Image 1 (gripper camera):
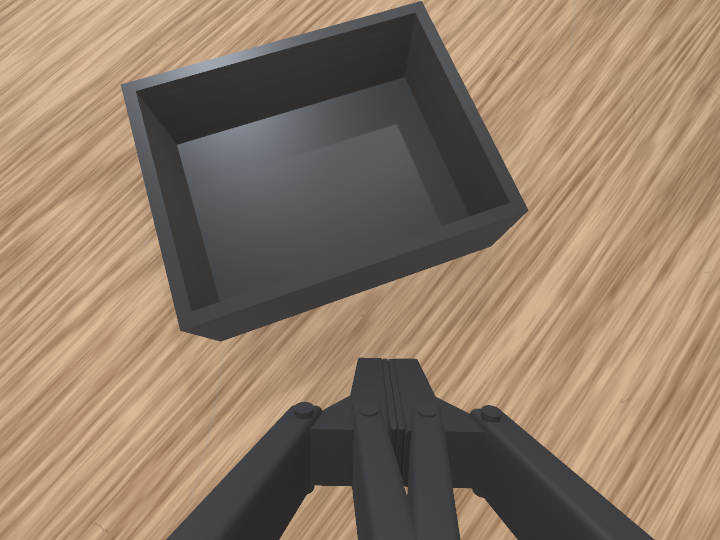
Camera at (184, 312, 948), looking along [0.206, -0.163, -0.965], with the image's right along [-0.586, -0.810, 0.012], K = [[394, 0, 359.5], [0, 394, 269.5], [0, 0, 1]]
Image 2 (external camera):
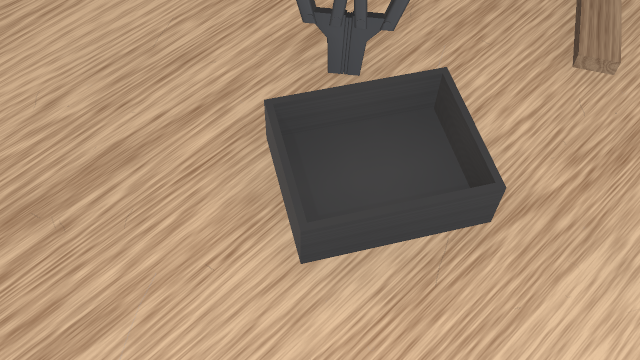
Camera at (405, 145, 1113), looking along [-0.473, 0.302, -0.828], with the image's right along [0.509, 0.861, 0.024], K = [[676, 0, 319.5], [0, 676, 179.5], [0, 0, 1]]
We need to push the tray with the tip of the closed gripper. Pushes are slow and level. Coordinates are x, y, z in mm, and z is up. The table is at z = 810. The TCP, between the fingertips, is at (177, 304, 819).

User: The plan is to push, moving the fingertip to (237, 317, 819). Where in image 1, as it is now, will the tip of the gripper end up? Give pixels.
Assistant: (249, 255)

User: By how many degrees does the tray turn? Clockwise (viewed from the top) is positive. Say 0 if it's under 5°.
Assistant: 27
